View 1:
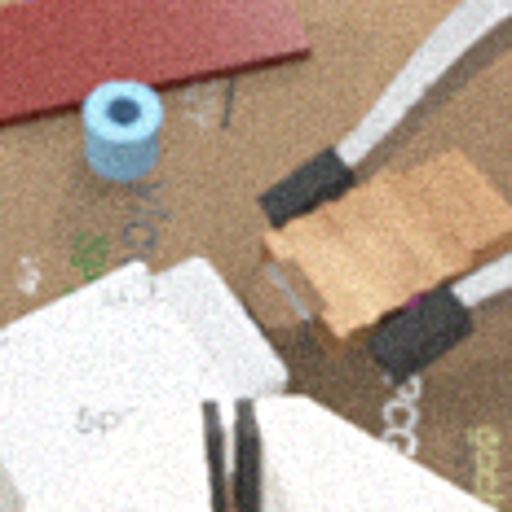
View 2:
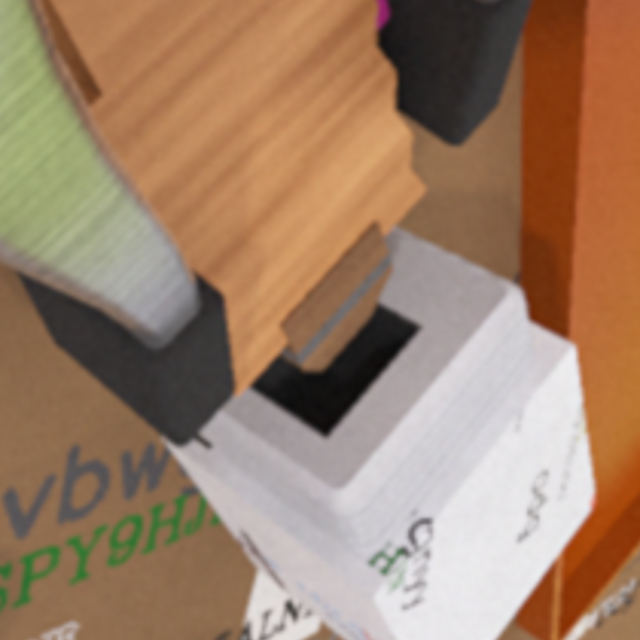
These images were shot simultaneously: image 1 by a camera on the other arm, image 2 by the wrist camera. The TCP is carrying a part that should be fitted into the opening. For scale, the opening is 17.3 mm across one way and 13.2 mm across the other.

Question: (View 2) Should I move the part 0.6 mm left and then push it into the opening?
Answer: Yes. It's already straight, so go ahead.
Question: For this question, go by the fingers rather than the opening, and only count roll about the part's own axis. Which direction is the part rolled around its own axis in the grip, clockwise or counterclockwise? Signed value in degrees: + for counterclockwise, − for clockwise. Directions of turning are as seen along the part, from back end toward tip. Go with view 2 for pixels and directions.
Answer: 0
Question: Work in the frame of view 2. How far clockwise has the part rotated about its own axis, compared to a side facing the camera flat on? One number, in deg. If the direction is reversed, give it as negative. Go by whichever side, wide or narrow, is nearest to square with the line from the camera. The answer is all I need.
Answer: -30
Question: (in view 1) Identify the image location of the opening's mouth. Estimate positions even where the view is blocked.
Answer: (233, 332)
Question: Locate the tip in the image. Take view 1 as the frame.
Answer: (253, 322)
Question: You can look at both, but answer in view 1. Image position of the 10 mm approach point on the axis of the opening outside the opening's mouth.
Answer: (269, 312)
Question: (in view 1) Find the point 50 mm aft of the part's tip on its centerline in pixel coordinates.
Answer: (425, 228)
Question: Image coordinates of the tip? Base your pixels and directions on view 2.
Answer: (326, 331)
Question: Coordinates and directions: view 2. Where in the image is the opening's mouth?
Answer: (331, 354)
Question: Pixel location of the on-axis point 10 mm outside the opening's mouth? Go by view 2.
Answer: (310, 307)
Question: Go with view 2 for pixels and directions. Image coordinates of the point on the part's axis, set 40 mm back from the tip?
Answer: (217, 82)
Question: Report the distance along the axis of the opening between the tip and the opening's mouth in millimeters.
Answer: 5.1 mm
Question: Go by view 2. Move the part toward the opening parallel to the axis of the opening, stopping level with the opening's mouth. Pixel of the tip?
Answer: (336, 354)
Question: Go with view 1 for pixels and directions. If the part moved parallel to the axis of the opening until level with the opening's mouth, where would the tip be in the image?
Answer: (234, 332)
